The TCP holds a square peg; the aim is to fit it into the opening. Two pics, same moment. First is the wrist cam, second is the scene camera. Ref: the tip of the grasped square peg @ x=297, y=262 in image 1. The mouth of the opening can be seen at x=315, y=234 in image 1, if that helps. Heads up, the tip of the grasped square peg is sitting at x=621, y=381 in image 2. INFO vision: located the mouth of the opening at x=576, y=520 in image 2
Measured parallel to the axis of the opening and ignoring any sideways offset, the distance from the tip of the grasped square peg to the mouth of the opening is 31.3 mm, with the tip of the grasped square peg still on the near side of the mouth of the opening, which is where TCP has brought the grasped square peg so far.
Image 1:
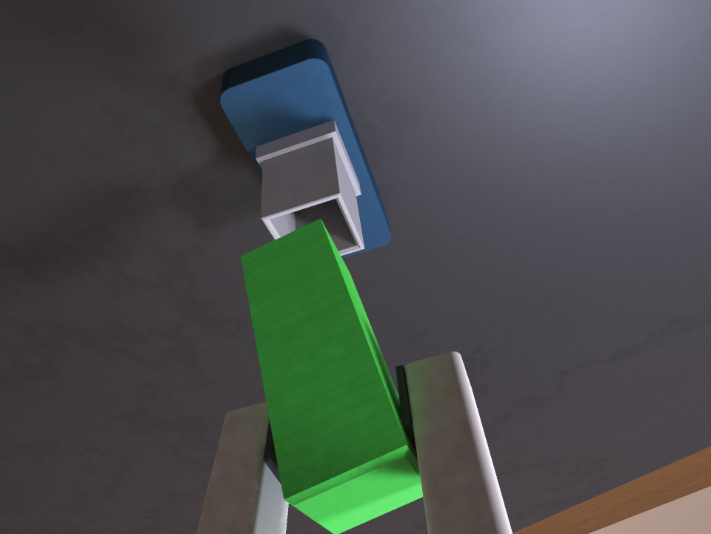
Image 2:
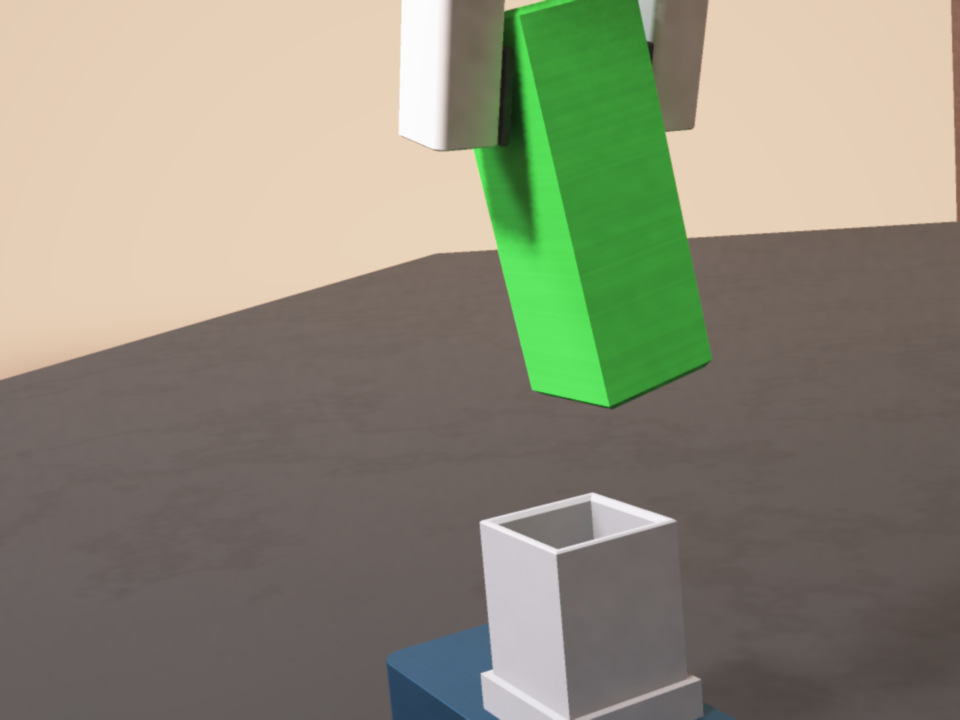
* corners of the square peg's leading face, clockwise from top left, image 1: x=246, y=254, x=317, y=220, x=344, y=269, x=279, y=299
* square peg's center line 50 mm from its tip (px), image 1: x=341, y=410
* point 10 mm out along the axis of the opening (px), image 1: x=316, y=254
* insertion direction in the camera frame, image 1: [-0.10, -0.73, 0.67]
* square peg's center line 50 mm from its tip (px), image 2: x=561, y=116
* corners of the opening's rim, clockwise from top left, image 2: x=494, y=520, x=590, y=496, x=660, y=519, x=559, y=547
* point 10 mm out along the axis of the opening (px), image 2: x=572, y=472
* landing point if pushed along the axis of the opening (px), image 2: x=633, y=542
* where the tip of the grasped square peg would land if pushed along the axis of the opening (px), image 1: x=294, y=193

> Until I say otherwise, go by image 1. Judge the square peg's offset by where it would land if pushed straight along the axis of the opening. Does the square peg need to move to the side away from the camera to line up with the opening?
Yes

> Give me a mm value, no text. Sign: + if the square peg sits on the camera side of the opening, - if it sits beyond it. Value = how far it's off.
19.1

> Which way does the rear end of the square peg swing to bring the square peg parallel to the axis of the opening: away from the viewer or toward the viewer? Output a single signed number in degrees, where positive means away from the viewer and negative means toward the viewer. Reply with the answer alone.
4

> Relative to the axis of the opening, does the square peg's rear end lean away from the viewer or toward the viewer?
toward

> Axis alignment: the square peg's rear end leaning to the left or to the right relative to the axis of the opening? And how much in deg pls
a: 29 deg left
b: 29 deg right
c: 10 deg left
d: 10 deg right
d
